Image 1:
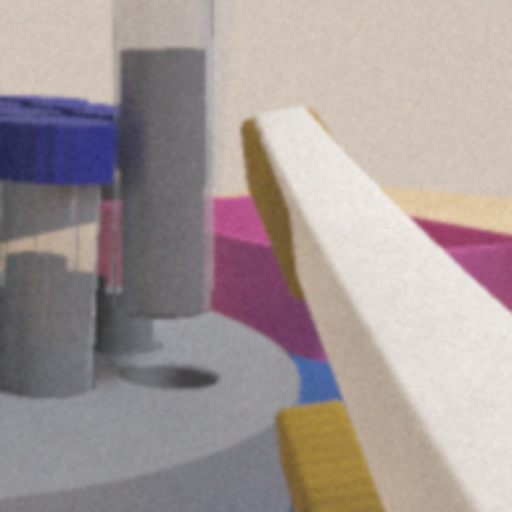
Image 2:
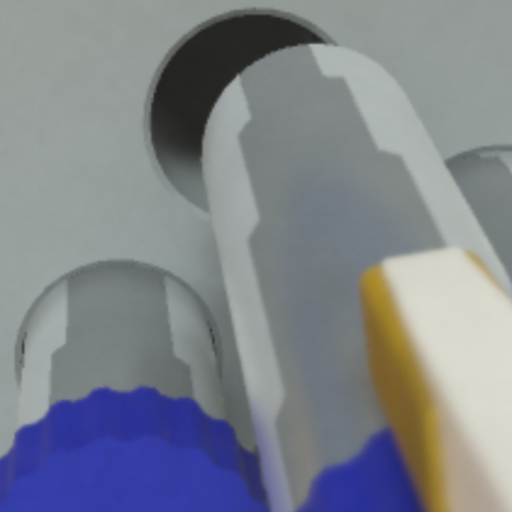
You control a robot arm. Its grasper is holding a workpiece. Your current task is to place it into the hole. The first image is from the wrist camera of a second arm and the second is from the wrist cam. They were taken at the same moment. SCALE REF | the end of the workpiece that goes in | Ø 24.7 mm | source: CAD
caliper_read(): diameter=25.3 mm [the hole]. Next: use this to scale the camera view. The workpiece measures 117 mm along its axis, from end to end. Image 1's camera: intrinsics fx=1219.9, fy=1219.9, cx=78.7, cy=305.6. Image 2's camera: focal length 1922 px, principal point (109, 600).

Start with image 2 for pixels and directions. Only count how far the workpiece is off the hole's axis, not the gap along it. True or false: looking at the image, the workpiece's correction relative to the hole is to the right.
False

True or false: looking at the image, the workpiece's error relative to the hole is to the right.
True

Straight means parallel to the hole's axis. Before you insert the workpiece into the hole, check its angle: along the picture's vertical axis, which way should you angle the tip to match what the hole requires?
Down

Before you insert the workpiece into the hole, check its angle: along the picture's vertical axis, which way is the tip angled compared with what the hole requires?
Up

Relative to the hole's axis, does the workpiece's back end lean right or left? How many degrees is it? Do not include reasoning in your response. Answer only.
right, 1°

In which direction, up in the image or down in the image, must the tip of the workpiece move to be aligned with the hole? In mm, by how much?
down, 0.6 mm

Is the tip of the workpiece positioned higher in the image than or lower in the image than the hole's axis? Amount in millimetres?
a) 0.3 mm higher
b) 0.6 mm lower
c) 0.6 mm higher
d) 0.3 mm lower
c
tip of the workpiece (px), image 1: (162, 310)
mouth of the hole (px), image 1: (167, 374)
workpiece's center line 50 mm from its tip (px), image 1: (162, 111)
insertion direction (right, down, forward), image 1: [-0.04, 0.98, 0.21]
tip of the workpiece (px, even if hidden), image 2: (309, 151)
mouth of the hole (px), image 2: (253, 121)
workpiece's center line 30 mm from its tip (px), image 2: (341, 240)
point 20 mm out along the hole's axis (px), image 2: (267, 161)
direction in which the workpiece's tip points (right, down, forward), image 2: [-0.02, -0.50, 0.87]
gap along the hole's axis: 17.9 mm
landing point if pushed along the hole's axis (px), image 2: (293, 116)
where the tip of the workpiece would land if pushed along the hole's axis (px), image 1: (158, 378)
